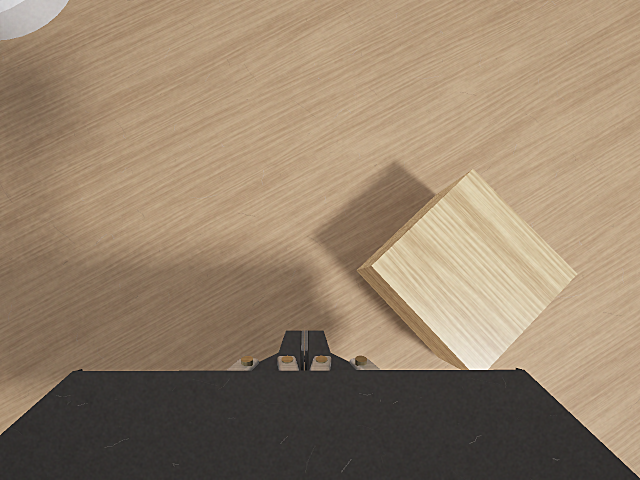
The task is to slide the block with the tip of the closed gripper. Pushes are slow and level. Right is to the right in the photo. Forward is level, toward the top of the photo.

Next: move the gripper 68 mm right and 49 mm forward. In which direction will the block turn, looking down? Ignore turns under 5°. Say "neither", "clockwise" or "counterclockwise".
clockwise

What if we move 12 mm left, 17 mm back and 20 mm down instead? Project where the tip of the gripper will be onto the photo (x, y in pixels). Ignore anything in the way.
[281, 373]
